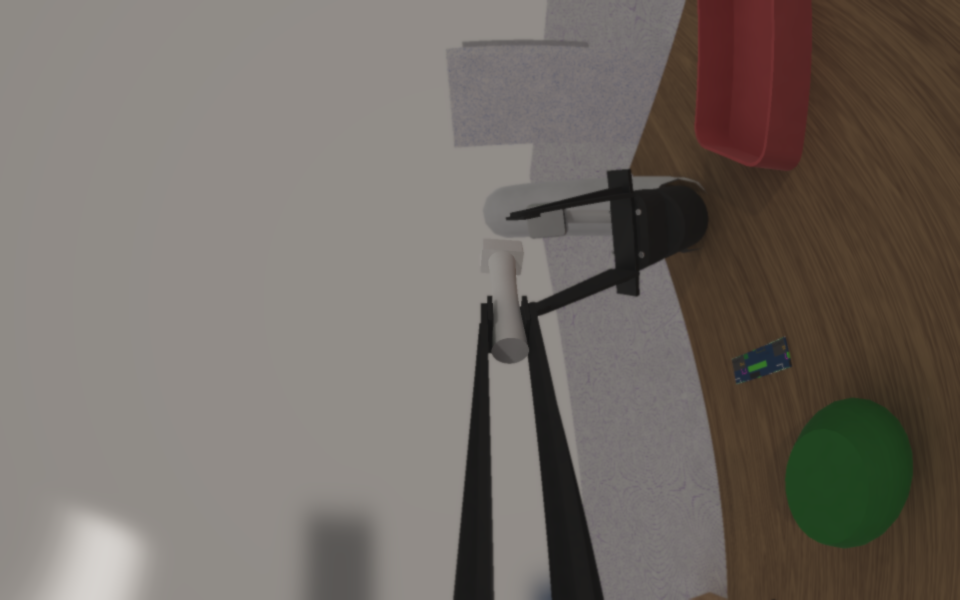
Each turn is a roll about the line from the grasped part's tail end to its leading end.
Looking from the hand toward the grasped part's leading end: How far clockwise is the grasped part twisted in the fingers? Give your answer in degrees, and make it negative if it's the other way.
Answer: 4
